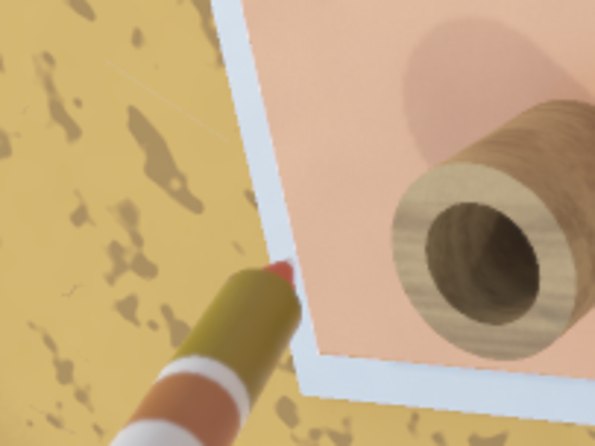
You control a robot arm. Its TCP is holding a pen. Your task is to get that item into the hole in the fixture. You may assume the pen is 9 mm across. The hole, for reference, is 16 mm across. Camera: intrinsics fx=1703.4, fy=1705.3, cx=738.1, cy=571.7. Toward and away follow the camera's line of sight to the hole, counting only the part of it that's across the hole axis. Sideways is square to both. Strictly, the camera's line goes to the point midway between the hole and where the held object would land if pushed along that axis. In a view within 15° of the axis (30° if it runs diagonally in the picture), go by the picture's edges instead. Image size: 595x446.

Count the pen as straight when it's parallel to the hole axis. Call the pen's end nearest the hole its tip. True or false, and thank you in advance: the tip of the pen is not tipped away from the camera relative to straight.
False
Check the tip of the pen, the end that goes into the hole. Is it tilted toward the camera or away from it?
Away from it
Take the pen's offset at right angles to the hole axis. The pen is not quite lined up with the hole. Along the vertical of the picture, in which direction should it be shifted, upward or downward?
Downward
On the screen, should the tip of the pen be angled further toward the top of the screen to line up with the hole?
No
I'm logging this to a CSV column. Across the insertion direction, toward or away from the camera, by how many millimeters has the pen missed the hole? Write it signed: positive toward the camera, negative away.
-7.4
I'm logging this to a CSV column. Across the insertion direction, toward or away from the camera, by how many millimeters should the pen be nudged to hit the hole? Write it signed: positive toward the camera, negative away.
7.4
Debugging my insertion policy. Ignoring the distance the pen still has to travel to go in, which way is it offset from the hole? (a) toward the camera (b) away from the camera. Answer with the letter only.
b
